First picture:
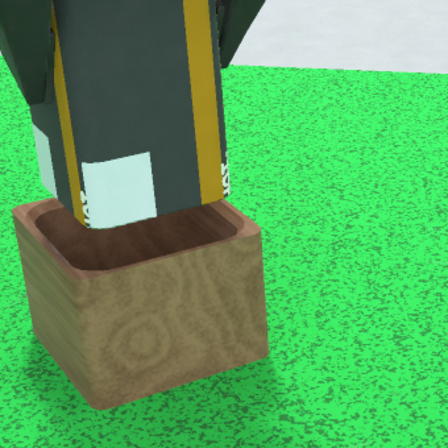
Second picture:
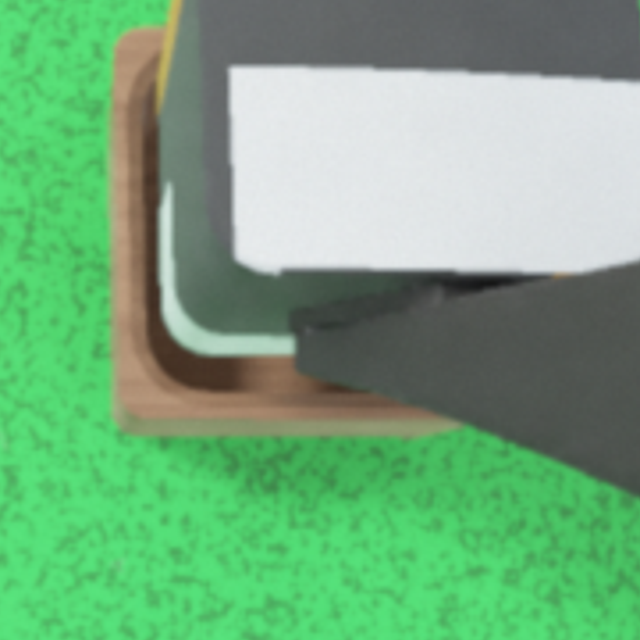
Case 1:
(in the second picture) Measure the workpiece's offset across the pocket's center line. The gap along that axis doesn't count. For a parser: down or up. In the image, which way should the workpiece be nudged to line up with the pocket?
down
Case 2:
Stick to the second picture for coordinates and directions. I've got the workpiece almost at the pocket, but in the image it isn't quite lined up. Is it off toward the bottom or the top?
top
